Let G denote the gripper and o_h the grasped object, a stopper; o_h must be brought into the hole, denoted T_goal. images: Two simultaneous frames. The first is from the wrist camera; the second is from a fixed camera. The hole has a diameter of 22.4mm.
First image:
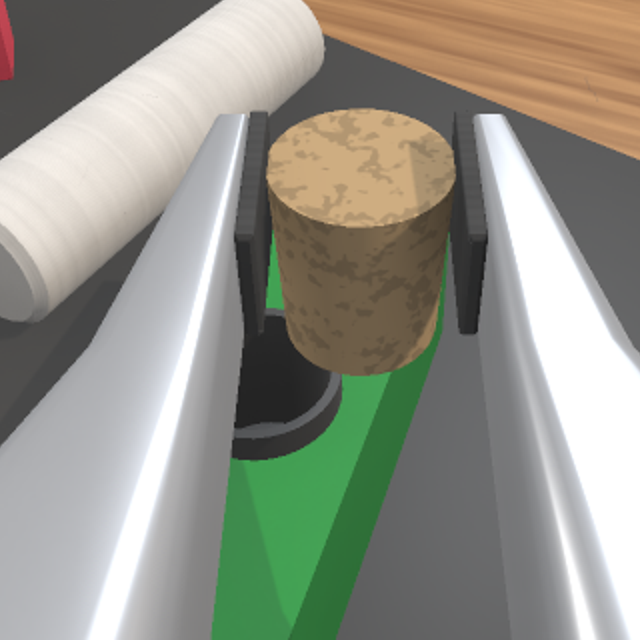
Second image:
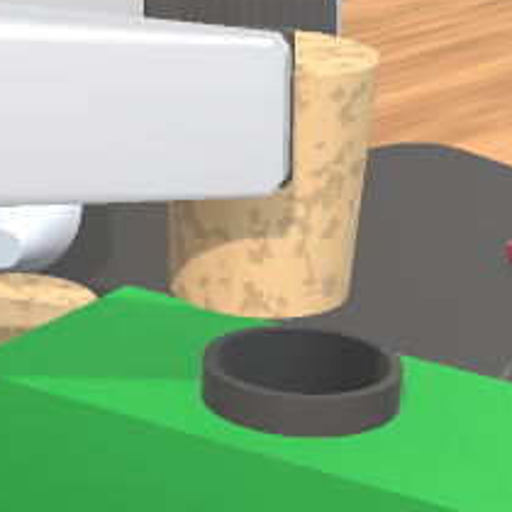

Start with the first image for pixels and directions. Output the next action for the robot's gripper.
Shift the stopper 15.3 mm left and 4.5 mm farther from the camera. Then guide it straight in.
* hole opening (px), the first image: (257, 368)
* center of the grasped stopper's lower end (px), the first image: (361, 317)
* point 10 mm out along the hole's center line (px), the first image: (253, 322)
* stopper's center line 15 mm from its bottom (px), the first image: (361, 237)
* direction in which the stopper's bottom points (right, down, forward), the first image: [0.00, 0.79, 0.62]
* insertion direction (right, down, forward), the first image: [0.00, 0.79, 0.62]
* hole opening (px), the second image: (302, 360)
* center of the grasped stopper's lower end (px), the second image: (258, 286)
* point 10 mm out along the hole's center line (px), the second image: (308, 285)
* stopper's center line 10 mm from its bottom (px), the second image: (263, 203)
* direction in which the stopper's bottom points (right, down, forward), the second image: [-0.05, 0.90, 0.44]
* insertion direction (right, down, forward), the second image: [-0.05, 0.90, 0.44]
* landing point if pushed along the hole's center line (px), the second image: (251, 402)
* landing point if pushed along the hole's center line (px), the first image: (361, 385)

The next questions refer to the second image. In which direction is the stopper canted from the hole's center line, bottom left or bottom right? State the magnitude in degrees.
0°

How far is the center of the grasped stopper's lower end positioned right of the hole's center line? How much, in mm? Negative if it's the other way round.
-6.0

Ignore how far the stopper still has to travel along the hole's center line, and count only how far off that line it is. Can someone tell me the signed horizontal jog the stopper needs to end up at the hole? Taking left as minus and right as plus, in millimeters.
+6.0 mm
